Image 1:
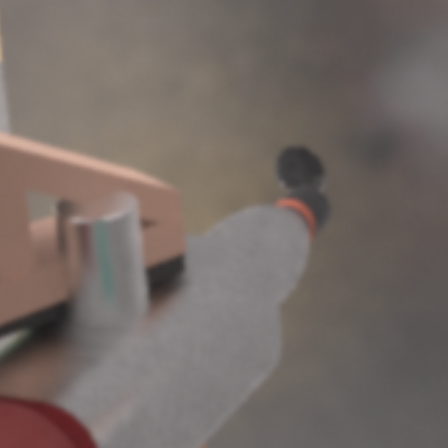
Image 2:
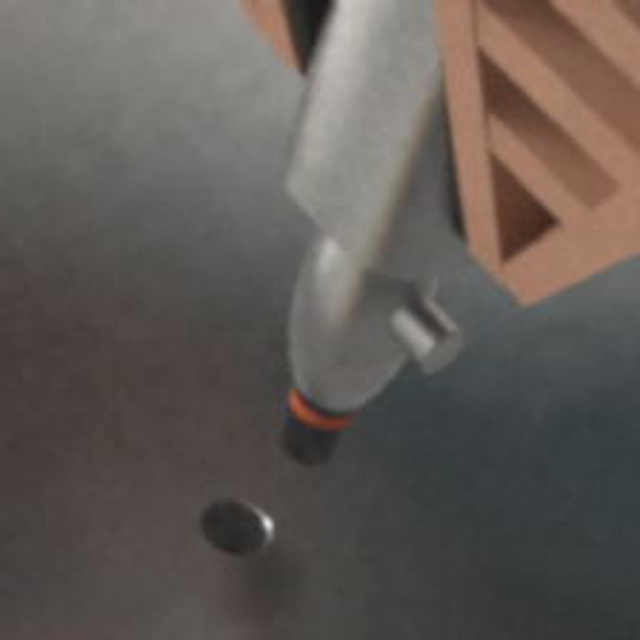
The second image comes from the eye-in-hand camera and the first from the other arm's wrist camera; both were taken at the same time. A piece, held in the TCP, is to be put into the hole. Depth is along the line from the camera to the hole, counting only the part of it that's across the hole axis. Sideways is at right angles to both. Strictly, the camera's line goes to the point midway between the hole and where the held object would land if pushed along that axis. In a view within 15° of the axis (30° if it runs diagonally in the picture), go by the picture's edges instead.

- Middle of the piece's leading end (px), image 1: (309,207)
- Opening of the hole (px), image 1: (299,171)
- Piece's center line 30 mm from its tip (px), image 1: (113,388)
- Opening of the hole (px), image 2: (235,526)
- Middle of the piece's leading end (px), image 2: (307,443)
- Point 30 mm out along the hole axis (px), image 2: (365,111)
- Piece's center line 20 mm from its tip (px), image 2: (413,165)
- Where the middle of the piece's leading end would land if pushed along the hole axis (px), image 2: (284,509)
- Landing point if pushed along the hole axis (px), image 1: (342,179)
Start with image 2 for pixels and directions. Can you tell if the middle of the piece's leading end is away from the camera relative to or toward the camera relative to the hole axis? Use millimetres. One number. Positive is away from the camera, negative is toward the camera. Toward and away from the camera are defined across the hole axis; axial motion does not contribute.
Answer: 3
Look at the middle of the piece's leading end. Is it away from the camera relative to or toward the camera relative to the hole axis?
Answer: Away
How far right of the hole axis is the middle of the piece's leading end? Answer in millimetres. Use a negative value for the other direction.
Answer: 2
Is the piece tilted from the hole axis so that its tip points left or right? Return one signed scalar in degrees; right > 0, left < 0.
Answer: -1
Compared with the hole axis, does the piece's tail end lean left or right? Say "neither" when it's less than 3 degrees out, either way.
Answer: neither
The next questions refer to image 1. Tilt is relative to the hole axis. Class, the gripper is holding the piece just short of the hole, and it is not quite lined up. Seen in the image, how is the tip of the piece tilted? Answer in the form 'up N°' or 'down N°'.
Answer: up 2°
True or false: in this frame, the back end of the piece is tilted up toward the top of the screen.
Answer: False
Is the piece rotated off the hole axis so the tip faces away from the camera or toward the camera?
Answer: Away
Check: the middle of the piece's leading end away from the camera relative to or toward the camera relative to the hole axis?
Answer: Toward
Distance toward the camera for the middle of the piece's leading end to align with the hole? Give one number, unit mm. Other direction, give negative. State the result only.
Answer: -3
